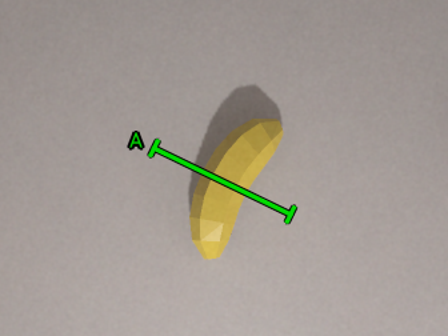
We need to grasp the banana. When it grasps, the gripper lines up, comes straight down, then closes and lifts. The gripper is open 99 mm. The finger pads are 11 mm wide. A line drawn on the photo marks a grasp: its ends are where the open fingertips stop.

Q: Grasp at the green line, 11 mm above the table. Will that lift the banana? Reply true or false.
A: true
